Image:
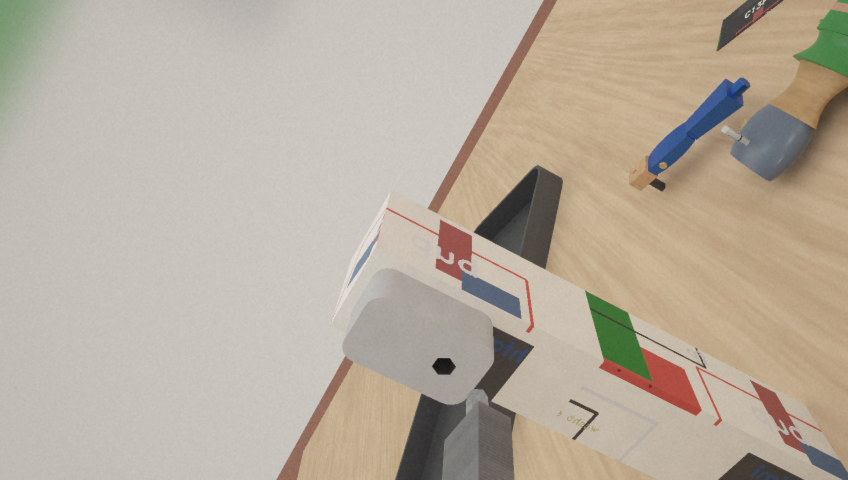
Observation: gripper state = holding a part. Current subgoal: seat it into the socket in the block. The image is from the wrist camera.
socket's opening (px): [443, 366]
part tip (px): [477, 396]
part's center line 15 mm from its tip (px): [477, 454]
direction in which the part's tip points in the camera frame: [0.07, -0.45, 0.89]
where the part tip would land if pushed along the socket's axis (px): [477, 381]

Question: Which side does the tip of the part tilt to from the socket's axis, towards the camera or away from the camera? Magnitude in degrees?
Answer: away, 1°

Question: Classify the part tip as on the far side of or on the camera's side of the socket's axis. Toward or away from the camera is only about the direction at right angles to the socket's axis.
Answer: far side

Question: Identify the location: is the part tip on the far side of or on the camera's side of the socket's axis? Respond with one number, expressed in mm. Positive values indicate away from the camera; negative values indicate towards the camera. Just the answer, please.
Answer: 3.4
